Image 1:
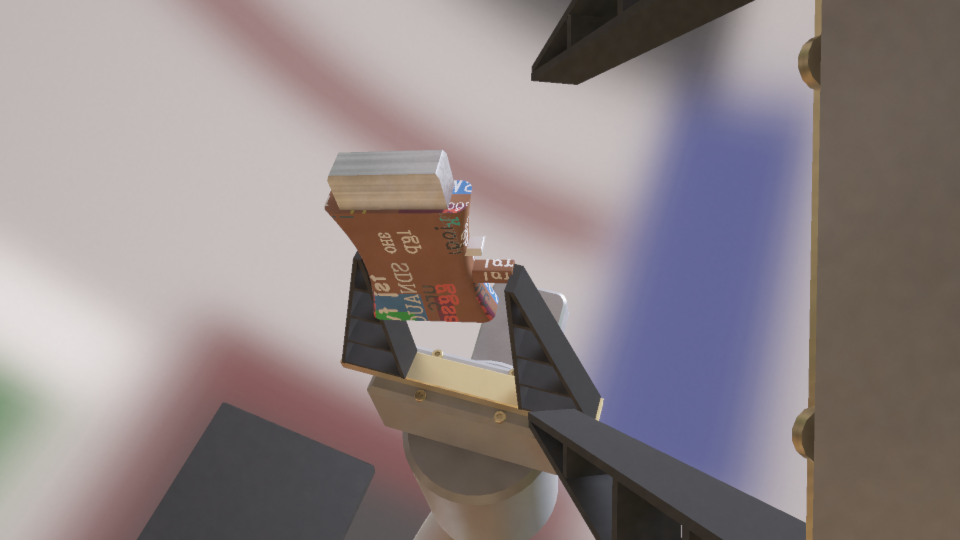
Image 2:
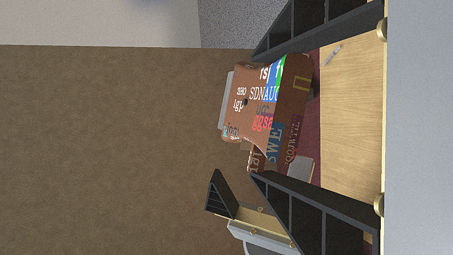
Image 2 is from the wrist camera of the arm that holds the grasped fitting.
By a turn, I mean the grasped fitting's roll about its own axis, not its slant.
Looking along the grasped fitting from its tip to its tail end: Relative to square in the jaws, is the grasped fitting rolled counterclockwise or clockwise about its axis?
counterclockwise
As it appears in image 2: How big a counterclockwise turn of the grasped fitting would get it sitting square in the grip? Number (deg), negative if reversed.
10
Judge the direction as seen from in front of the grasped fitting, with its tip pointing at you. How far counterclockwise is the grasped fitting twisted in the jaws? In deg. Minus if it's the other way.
10
